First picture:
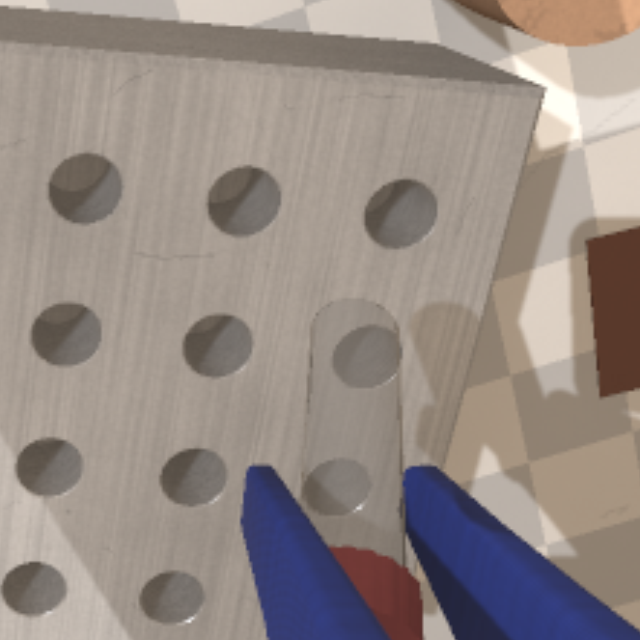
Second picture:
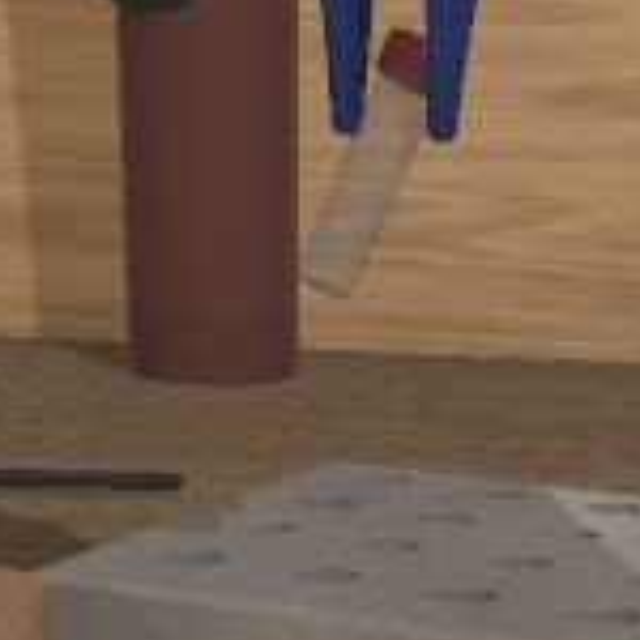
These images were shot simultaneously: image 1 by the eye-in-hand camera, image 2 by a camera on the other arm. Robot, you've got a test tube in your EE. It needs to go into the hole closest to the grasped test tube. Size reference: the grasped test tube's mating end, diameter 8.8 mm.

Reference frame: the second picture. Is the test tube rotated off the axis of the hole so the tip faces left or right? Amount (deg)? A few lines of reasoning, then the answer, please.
Tip at (321, 287)
30 mm back along its center line: (406, 90)
If it were straight, that would be at (321, 62)
The difference has a component of 86.3 px right
At about 7.17 px/mm, that's 86.3 / 7.17 = 12.0 mm
Its rear end leans asin(12.0 / 30) = 24° that way, so its tip points left
Answer: left, 24°

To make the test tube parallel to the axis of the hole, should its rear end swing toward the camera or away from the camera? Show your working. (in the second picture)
If it were straight, the test tube would be seen about 84° from end-on
It's seen about 97° from end-on
Its rear end leans 97 - 84 = 13° away from the camera, so its tip points toward the camera
Answer: toward

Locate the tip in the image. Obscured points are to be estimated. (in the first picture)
(354, 325)

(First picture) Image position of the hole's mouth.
(244, 202)

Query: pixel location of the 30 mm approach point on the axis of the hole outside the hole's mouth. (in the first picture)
(312, 283)

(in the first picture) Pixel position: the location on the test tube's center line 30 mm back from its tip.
(350, 572)

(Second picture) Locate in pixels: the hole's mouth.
(325, 574)

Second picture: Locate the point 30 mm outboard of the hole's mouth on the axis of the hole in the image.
(325, 373)

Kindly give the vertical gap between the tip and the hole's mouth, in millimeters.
42.2 mm

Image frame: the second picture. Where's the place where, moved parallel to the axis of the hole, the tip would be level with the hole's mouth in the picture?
(321, 574)

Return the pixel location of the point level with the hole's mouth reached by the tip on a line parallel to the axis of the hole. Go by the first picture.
(247, 200)
